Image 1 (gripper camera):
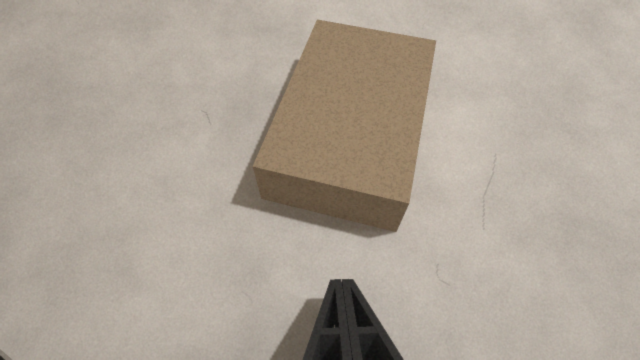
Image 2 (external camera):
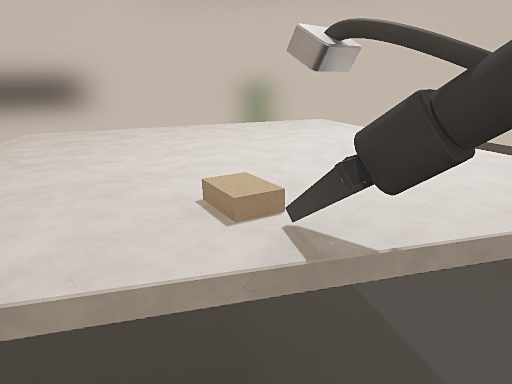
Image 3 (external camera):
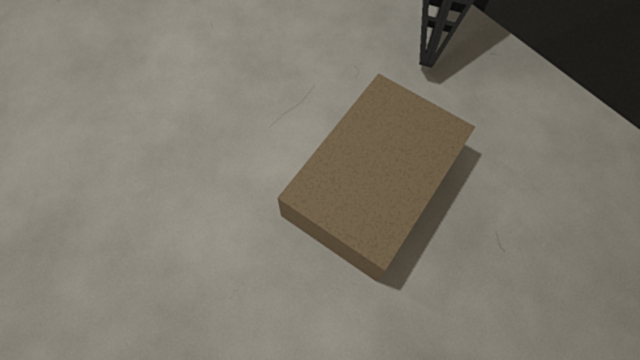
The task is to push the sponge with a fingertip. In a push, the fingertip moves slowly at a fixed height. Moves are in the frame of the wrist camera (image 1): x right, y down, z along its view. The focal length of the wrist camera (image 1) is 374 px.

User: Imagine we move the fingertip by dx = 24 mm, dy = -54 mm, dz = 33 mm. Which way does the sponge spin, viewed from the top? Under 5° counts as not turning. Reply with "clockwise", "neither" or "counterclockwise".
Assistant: counterclockwise

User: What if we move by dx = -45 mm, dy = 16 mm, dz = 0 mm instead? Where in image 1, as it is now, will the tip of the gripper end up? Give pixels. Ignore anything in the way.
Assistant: (223, 338)
